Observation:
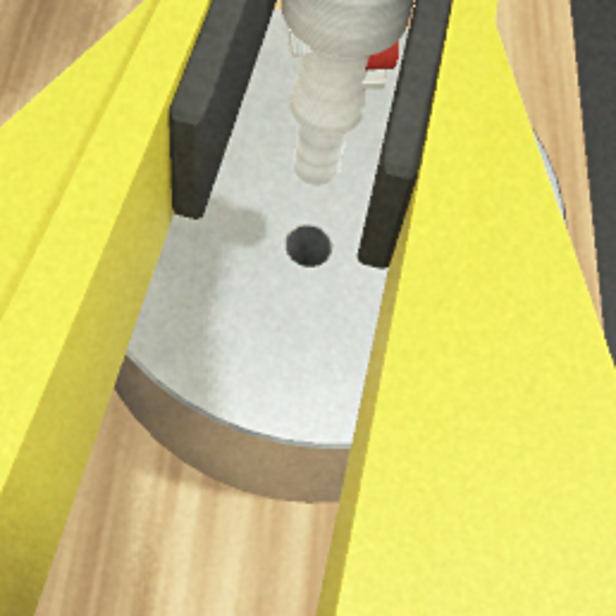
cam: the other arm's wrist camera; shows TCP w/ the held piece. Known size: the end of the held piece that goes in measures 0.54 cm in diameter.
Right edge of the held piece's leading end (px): [339, 170]
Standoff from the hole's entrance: 16 mm
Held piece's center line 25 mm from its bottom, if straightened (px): [339, 25]
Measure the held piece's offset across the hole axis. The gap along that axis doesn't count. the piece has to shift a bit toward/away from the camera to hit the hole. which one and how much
toward, 1 mm
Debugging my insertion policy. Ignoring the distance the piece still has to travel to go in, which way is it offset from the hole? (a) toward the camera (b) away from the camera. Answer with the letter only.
b
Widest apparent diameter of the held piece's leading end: 48 px
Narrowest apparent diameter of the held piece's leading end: 40 px
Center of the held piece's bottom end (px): [315, 166]
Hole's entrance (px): [308, 245]
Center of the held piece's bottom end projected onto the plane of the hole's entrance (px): [304, 235]
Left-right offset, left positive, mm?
1 mm
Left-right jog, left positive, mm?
-1 mm
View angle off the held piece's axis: 32°
